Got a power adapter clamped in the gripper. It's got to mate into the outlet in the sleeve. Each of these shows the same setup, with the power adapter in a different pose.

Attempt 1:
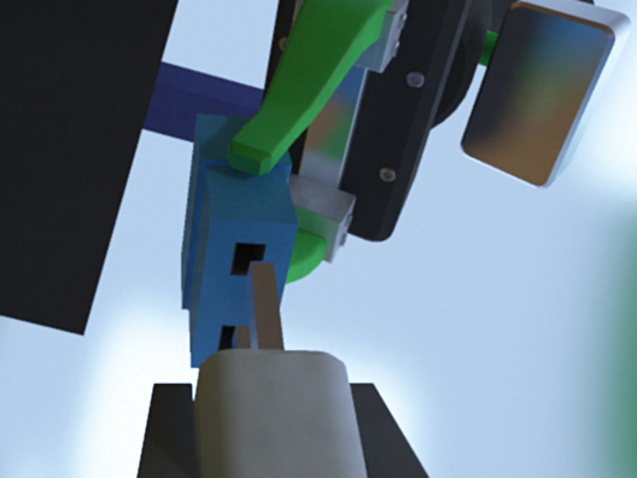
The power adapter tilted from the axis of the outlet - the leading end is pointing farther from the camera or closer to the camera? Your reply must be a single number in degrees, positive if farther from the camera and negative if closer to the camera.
-15
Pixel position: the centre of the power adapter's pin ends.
(251, 302)
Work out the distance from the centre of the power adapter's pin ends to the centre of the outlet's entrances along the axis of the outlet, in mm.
9

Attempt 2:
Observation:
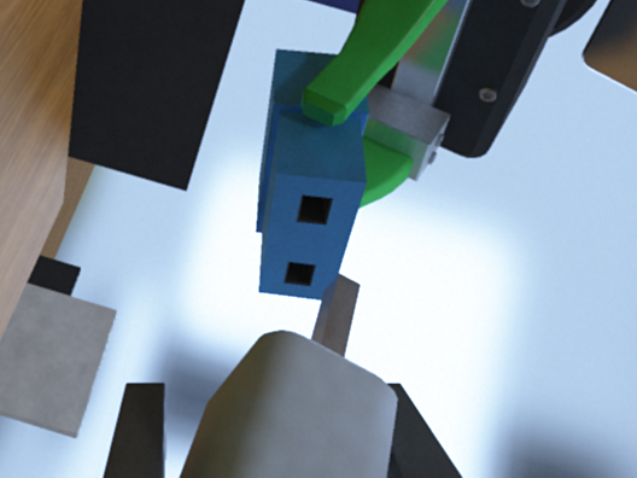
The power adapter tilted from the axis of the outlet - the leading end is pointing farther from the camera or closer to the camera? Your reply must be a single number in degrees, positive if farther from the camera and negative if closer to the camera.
6
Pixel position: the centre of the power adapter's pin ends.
(315, 315)
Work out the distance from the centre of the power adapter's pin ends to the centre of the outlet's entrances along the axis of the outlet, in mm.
18
